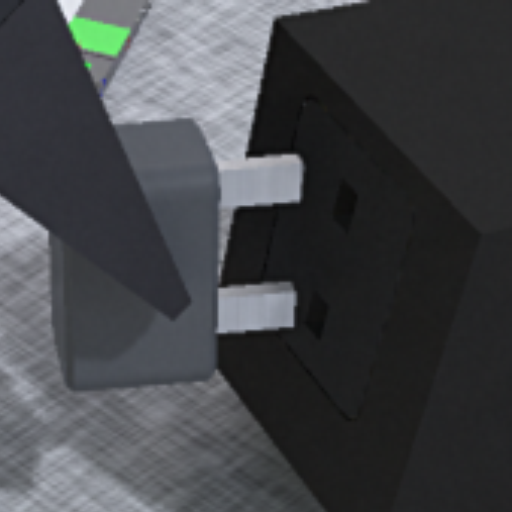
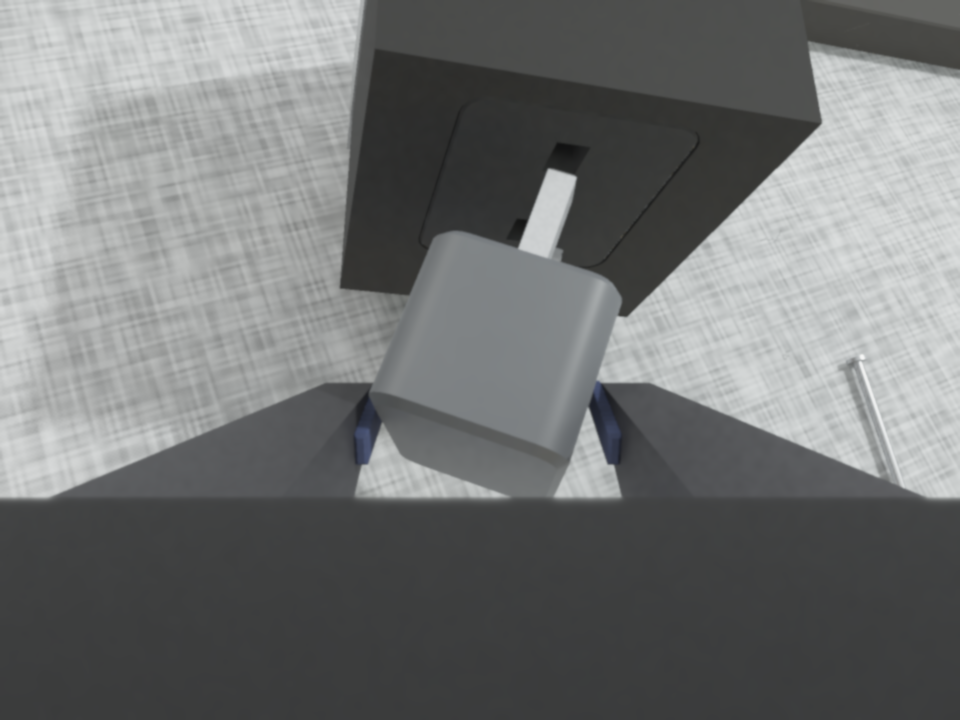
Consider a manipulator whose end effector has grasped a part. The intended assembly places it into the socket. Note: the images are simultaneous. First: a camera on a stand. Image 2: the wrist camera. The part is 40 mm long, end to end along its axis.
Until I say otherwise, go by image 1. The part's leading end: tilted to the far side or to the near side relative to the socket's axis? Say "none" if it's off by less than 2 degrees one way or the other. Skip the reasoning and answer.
near side
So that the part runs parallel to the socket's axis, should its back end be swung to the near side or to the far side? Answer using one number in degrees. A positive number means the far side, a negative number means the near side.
-18
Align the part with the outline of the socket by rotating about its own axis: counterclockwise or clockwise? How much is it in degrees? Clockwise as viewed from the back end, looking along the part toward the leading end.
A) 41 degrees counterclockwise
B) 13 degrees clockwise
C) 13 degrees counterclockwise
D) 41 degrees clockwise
B
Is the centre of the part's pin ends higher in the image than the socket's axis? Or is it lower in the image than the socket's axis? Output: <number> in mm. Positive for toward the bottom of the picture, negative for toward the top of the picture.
-4.3
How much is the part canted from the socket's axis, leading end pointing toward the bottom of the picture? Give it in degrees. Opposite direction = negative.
7
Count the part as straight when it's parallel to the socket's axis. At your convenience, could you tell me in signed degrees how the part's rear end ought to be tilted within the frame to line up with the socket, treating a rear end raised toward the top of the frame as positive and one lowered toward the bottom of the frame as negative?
-7°
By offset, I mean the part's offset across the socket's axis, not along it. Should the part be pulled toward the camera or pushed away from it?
pushed
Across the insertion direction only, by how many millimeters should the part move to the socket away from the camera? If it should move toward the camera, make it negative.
+3.6 mm
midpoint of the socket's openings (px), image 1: (330, 261)
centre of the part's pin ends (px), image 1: (298, 241)
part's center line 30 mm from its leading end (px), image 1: (115, 258)
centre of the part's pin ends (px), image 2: (555, 220)
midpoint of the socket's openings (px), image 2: (544, 197)
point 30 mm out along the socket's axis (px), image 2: (549, 370)
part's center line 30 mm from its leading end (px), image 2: (491, 397)
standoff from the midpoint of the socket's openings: 7.5 mm
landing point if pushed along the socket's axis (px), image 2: (554, 178)
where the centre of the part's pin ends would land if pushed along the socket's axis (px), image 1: (337, 233)
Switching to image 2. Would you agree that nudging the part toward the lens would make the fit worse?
Yes
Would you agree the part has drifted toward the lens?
Yes
